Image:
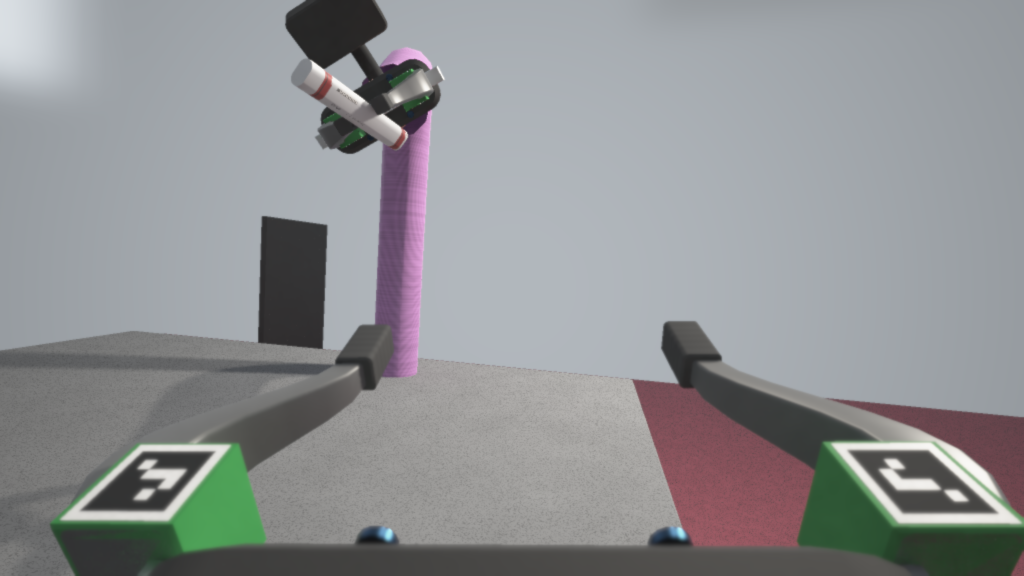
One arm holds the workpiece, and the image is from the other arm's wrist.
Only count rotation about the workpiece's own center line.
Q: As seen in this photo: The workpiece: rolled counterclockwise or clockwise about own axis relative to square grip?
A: counterclockwise
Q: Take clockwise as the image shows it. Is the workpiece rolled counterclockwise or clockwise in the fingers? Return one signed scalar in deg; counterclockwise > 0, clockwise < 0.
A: 23
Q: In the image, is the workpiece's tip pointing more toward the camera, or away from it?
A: toward
